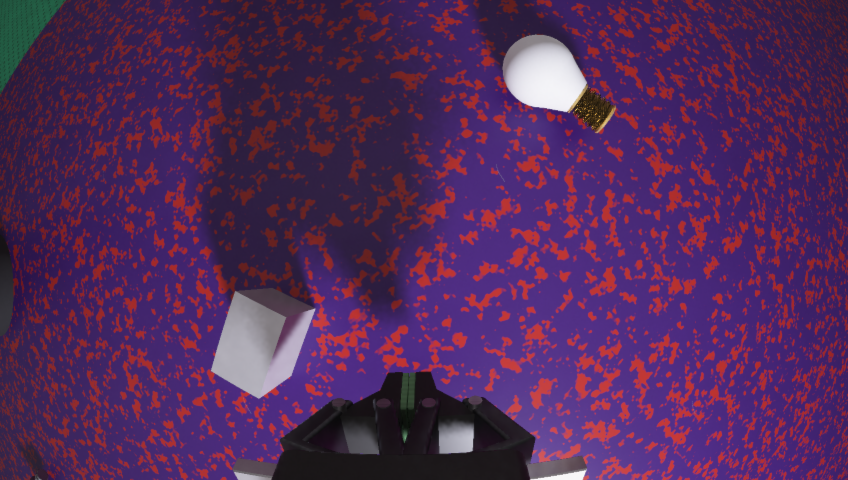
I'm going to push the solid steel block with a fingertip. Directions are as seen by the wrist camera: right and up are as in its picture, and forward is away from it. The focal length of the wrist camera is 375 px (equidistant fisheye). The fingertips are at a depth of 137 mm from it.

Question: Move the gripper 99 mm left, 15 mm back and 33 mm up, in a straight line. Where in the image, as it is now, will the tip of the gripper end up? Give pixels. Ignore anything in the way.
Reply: (162, 305)

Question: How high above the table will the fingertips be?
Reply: 41 mm

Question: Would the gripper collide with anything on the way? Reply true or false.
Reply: true
